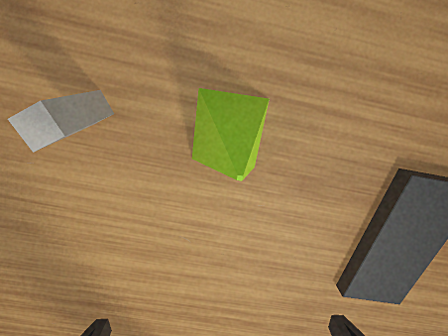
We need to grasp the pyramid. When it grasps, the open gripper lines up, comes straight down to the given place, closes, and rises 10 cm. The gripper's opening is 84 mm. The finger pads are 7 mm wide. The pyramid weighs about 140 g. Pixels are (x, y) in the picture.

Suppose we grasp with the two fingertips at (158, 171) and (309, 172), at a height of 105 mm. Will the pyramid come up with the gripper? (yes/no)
yes
